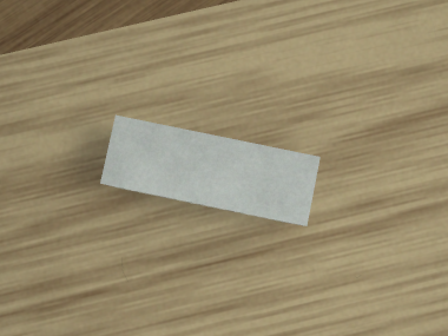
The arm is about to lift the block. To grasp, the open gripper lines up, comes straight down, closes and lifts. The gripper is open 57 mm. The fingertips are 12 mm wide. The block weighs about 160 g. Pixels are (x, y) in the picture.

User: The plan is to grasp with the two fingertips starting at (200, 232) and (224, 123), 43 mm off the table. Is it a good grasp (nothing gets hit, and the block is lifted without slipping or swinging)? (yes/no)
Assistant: yes
